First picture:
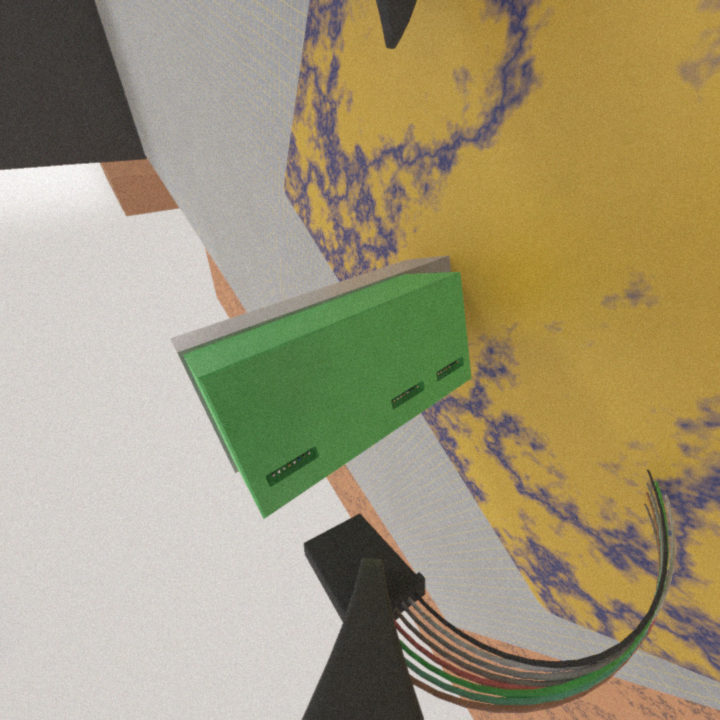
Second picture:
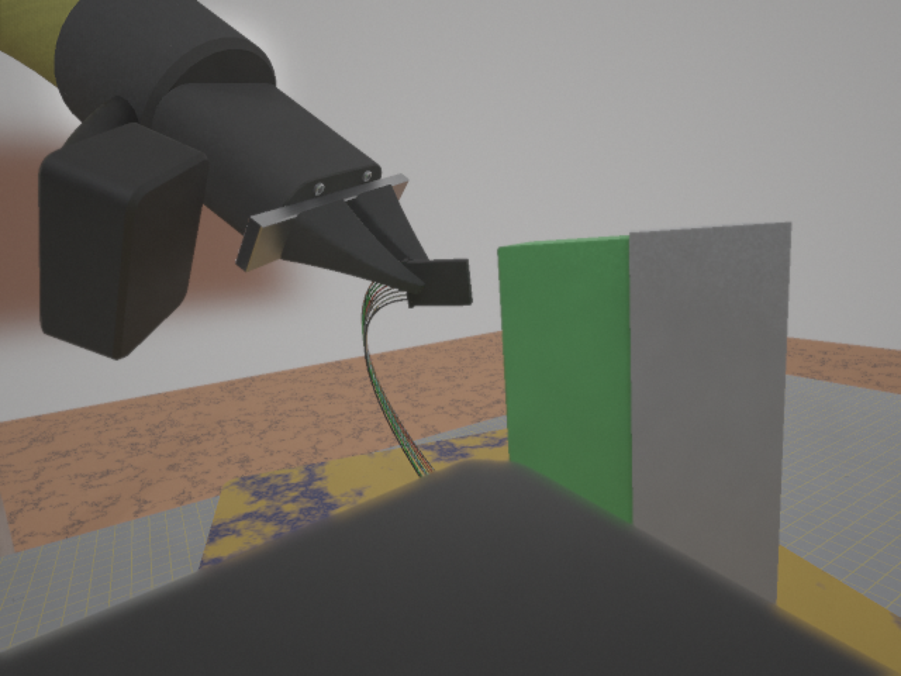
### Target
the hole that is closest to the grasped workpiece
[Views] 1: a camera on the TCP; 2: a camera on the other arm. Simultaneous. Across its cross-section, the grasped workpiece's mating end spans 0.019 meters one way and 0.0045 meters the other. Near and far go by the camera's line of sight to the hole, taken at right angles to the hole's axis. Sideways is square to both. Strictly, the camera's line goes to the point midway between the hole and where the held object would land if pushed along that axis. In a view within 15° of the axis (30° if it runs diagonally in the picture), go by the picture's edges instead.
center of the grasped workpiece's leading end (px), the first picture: (333, 532)
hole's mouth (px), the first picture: (293, 466)
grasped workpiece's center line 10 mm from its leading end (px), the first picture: (351, 556)
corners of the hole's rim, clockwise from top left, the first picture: (265, 476), (315, 445), (319, 456), (270, 487)
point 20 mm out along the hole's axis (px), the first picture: (320, 497)
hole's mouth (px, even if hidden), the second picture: (525, 284)
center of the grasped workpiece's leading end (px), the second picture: (469, 282)
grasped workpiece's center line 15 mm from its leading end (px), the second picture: (434, 283)
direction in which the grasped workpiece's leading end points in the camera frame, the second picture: [0.96, 0.01, -0.29]
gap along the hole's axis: 24.8 mm
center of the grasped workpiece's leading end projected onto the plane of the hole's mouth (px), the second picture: (530, 279)
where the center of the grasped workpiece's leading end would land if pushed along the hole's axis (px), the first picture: (299, 488)
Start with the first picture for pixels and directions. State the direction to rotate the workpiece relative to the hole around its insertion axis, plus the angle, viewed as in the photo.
counterclockwise, 13°
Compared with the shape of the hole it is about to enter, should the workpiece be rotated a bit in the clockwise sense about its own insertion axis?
No
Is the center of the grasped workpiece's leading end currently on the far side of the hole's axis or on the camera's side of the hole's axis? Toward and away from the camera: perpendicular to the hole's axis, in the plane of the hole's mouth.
far side
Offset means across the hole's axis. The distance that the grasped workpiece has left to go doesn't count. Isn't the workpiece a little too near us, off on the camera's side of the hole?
No
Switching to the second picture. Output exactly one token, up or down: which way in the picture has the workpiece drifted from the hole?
up
